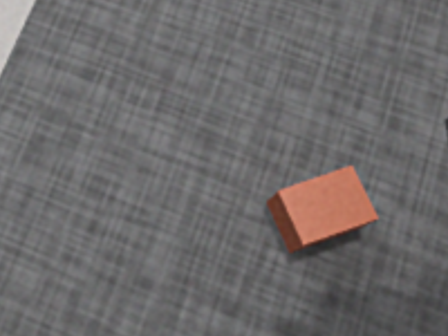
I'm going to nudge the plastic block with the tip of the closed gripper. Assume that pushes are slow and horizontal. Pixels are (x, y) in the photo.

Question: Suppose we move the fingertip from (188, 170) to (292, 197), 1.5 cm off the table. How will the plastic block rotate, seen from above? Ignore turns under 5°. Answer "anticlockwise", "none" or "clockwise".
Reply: none
